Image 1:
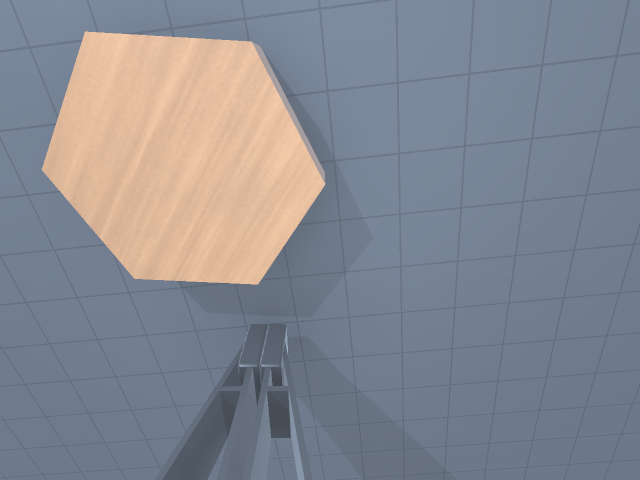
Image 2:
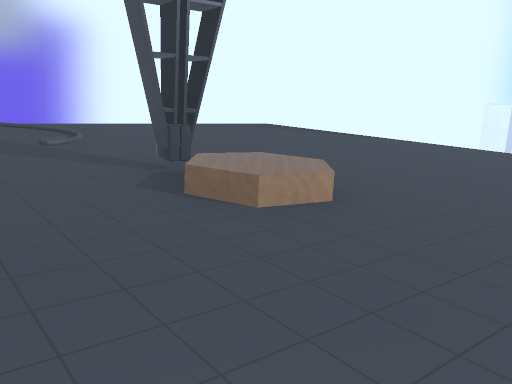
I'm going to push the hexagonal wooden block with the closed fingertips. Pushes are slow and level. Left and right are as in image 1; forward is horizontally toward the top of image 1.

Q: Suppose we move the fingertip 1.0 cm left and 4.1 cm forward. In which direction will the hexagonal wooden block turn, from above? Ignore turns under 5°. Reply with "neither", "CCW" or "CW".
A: neither

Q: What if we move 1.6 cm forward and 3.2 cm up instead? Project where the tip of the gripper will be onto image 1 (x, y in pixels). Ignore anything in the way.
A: (247, 388)
